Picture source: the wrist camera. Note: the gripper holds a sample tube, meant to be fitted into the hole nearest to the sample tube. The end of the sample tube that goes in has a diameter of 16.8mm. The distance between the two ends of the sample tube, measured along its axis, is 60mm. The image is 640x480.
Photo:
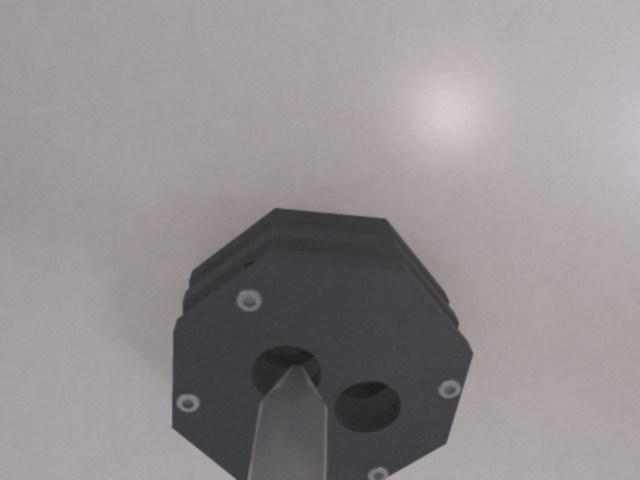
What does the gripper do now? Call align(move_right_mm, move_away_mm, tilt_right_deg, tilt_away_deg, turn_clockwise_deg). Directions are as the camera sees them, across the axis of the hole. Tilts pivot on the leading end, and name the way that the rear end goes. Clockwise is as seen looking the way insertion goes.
align(-2.9, 2.1, 4, -2, 0)
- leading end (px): x=297, y=370
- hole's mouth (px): x=286, y=374
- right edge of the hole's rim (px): x=321, y=373
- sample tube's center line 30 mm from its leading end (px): x=288, y=461
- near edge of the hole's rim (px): x=286, y=345
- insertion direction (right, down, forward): [-0.05, -0.44, 0.89]
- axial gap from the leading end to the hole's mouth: 1.2 mm
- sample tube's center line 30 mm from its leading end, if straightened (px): x=298, y=458
